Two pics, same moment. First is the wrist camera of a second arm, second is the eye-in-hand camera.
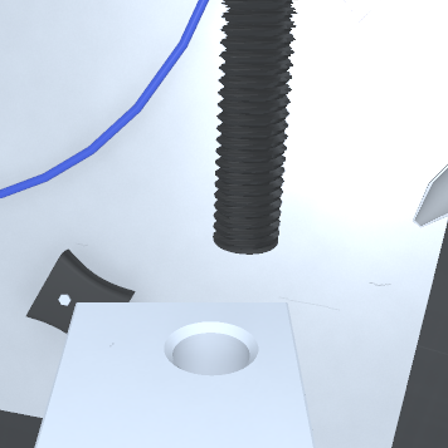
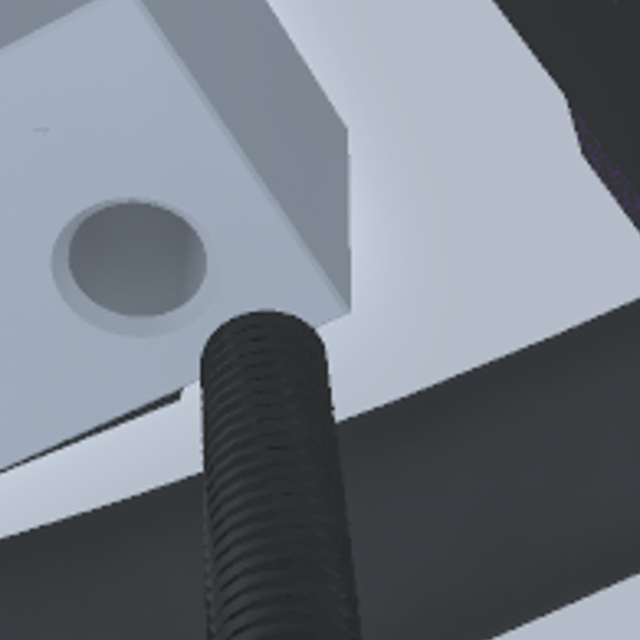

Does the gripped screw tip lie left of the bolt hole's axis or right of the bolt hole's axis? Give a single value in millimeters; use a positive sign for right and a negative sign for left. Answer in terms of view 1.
4.7
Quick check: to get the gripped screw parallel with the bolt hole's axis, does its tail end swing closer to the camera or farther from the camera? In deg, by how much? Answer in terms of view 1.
3.9° closer
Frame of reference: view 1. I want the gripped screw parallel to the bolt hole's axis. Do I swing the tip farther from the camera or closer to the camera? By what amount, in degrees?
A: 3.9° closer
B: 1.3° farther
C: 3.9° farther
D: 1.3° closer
C
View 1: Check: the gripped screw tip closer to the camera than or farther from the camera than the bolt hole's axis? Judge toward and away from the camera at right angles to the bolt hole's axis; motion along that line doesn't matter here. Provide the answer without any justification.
farther
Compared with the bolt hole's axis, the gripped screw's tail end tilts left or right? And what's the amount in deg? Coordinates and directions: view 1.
1.4° right
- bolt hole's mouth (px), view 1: [211, 347]
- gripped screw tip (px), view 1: [245, 242]
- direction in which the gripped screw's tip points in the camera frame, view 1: [-0.03, 0.88, 0.47]
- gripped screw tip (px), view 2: [263, 359]
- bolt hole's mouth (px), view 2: [136, 269]
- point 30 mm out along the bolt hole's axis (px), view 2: [100, 515]
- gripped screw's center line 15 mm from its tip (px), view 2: [273, 487]
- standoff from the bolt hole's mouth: 12.4 mm
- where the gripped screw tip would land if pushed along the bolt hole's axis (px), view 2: [268, 268]
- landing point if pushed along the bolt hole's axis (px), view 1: [243, 313]
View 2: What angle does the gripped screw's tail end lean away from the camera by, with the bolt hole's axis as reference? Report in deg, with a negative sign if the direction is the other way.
-1.0
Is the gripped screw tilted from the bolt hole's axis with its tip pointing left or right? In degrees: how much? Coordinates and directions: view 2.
4.0° left
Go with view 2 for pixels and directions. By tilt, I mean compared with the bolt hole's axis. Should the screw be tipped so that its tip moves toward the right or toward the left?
Its tip should move toward the right.
